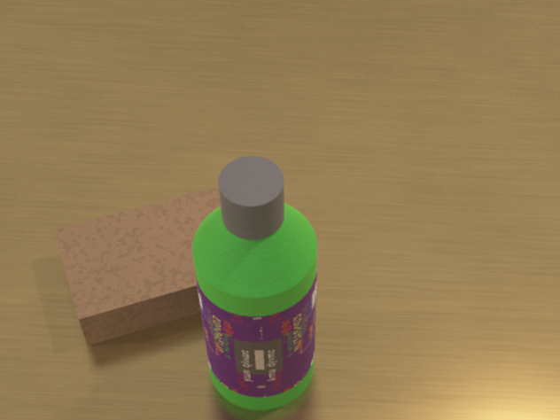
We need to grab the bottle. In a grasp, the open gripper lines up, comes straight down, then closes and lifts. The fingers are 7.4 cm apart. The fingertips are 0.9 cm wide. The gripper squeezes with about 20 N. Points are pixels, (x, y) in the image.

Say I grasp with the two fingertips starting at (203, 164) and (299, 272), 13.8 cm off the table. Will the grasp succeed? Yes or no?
Yes
